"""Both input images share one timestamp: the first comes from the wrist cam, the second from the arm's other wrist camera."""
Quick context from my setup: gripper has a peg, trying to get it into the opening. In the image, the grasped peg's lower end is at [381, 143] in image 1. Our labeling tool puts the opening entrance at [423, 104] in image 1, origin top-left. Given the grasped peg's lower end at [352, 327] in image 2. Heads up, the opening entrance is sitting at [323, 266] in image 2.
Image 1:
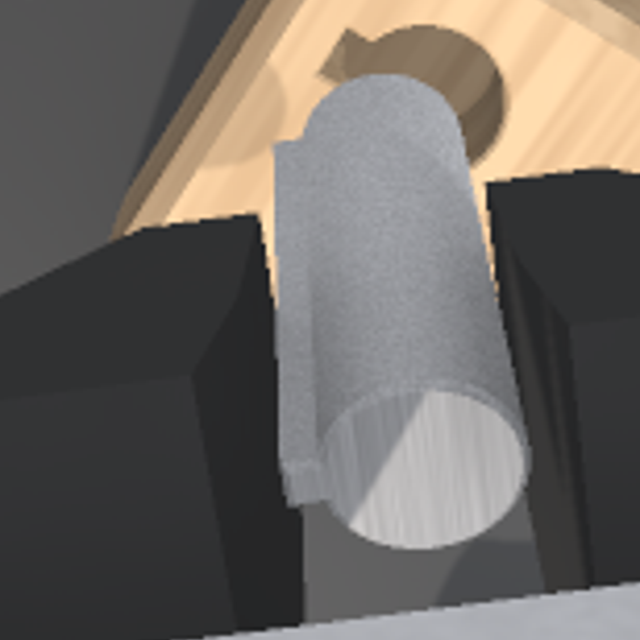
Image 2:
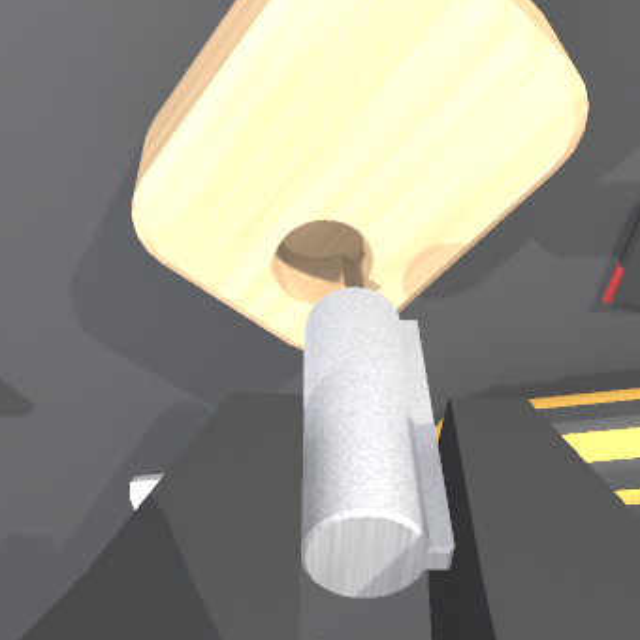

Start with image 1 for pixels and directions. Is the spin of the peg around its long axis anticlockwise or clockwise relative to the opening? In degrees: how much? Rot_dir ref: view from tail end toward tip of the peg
anticlockwise, 39.0°

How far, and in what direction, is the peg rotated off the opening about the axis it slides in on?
39.0 degrees counterclockwise

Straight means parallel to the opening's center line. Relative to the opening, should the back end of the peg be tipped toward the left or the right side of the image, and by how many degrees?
Toward the left side, 3.0 degrees

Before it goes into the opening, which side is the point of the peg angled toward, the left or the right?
It's angled toward the left.

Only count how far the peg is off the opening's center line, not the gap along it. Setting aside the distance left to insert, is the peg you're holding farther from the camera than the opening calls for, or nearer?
Nearer

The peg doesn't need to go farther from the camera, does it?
Yes, it does.

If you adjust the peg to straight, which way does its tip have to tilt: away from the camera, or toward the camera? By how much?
Away from the camera, 5.9 degrees

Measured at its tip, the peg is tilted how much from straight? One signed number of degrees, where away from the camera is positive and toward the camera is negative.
-5.9°

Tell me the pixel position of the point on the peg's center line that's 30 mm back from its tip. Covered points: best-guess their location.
[413, 389]

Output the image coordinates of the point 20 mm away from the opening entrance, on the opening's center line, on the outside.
[430, 211]

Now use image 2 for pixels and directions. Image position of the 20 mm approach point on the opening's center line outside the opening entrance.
[331, 369]

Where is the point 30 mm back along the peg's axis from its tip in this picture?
[362, 499]

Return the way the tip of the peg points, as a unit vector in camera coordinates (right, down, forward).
[0.05, -0.68, 0.73]

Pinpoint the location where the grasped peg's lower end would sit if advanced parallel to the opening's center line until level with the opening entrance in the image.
[346, 276]

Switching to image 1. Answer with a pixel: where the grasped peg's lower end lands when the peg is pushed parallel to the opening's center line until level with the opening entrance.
[380, 91]

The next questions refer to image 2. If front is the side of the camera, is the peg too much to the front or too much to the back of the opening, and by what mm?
Too much to the back, 2 mm.

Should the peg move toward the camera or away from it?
toward

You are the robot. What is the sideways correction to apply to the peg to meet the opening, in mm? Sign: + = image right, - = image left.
-3 mm

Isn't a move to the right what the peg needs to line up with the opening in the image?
No
